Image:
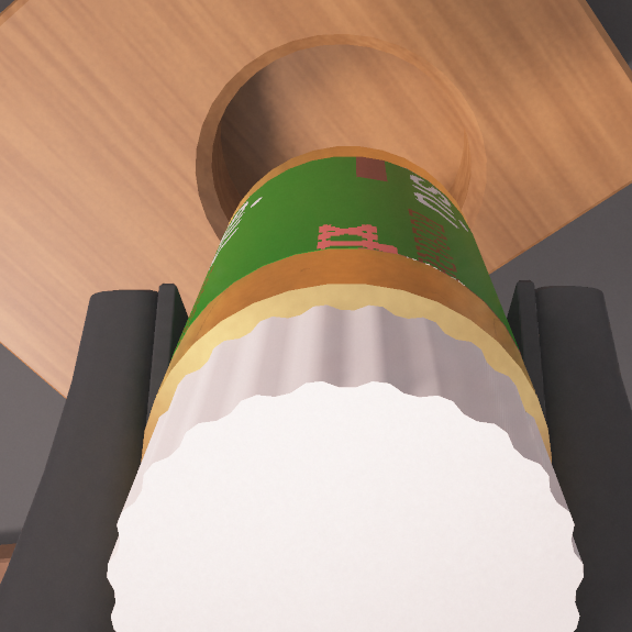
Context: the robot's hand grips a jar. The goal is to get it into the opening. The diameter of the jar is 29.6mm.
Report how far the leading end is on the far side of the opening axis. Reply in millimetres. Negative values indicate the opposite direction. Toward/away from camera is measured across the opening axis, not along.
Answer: -0.5
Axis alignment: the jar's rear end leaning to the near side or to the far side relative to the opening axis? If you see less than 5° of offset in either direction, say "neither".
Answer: near side
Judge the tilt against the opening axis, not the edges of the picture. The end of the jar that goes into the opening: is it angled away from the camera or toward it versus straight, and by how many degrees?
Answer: Away from the camera, 11.7°
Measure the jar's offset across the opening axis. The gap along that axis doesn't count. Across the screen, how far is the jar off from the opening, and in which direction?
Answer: 1.2 mm to the right
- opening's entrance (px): (341,177)
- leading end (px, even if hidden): (348,267)
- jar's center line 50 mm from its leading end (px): (347,487)
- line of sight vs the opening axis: 24.8°
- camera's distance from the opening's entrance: 14.2 cm
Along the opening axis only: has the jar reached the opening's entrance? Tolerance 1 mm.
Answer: no
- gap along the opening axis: 26.1 mm
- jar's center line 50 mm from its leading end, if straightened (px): (343,598)
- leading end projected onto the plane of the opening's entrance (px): (350,174)
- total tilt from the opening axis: 11.7°
